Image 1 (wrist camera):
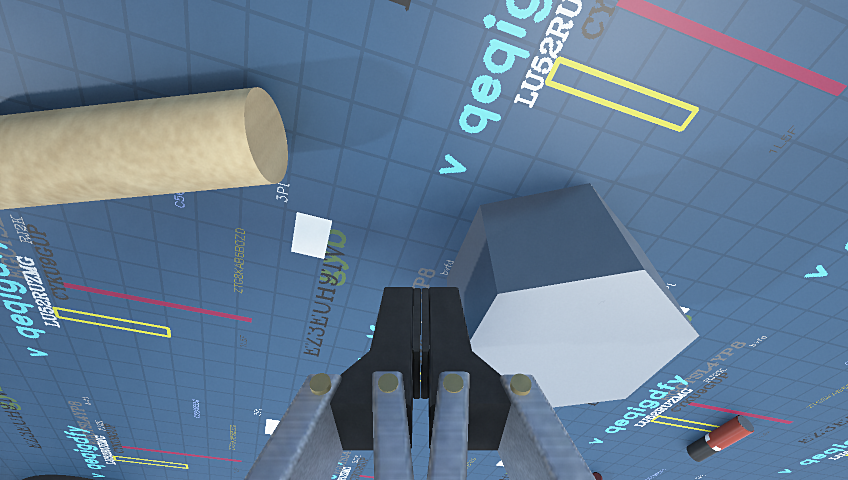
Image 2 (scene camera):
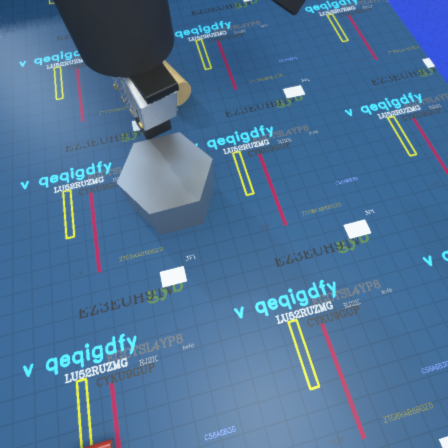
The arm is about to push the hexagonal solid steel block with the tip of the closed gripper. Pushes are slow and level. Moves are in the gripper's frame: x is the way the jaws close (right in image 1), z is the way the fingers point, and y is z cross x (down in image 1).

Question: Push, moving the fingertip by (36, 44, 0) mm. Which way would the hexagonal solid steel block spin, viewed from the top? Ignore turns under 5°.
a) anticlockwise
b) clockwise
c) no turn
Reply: a

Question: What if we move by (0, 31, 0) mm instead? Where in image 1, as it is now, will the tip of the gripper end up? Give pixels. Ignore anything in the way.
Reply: (420, 371)

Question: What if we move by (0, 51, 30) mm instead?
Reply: (421, 337)
